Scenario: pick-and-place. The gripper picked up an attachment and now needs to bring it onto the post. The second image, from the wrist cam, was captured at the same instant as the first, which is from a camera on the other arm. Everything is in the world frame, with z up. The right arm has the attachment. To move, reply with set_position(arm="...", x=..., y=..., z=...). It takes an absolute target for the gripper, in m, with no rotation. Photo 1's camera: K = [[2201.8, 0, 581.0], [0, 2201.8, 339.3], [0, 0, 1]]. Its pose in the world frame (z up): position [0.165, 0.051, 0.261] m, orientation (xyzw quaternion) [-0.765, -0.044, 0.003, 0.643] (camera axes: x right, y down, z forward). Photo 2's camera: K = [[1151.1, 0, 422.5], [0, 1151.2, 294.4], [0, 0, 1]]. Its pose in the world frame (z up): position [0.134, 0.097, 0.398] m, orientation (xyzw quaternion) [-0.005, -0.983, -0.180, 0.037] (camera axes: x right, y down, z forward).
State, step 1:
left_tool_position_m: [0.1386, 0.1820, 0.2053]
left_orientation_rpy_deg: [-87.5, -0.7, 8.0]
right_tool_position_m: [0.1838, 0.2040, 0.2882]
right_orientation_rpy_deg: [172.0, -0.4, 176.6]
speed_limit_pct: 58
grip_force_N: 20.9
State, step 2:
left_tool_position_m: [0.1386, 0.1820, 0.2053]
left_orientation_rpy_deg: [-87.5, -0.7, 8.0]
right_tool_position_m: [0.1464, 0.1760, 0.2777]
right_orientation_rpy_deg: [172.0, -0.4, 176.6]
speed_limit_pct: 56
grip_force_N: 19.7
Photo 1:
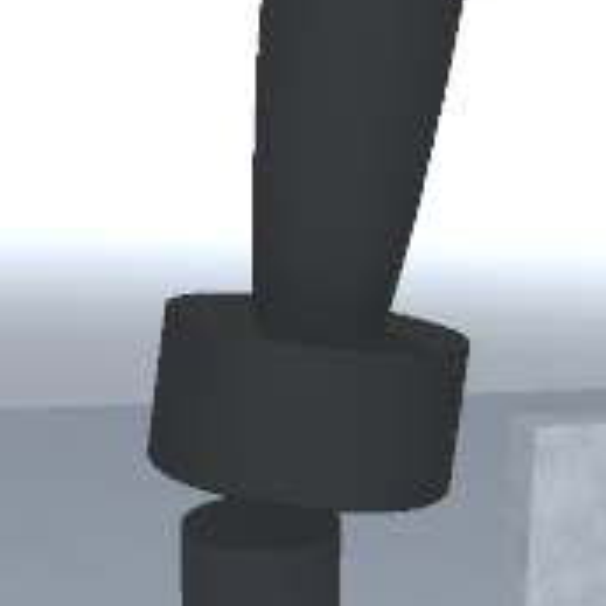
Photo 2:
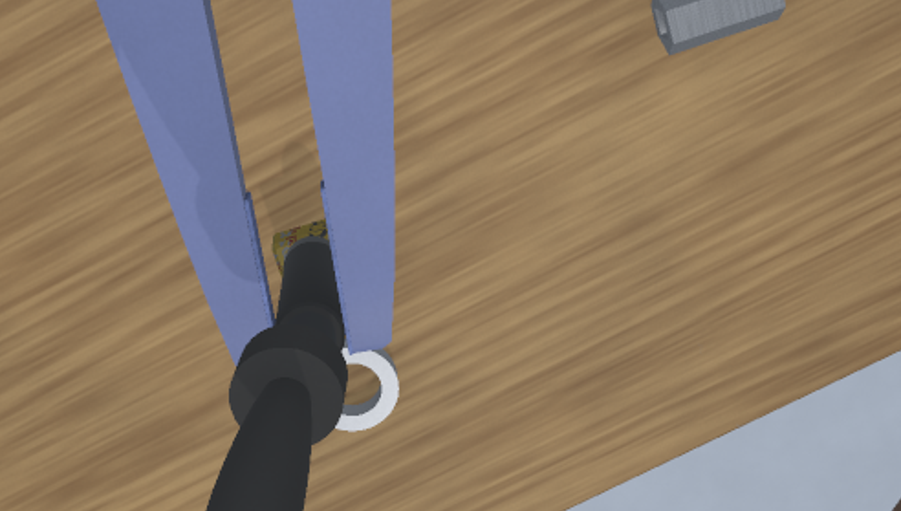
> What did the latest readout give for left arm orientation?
[-87.5, -0.7, 8.0]
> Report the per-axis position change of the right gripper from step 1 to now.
[-0.0374, -0.0280, -0.0105]
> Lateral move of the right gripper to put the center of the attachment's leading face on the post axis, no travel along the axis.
set_position(arm="right", x=0.1442, y=0.1762, z=0.2777)
